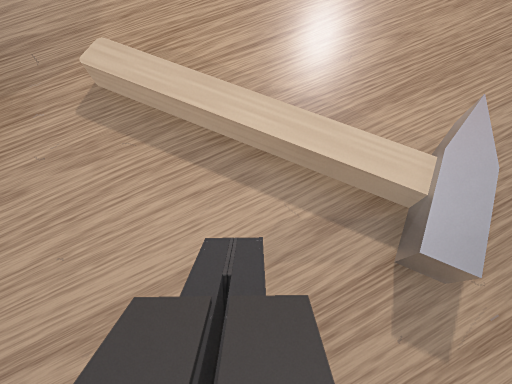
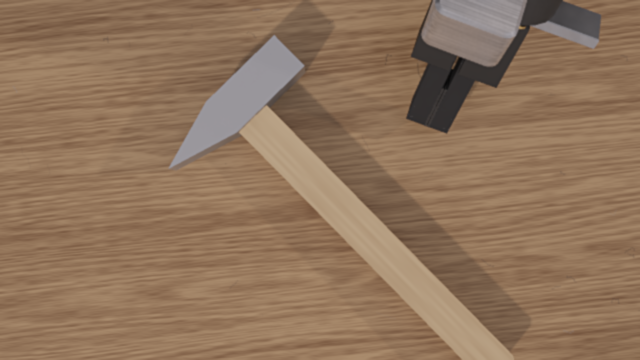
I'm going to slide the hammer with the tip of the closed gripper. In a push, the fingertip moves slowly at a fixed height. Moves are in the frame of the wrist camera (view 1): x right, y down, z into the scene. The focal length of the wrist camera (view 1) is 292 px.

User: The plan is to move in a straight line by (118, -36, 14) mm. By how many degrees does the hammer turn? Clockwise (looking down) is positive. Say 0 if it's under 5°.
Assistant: -29
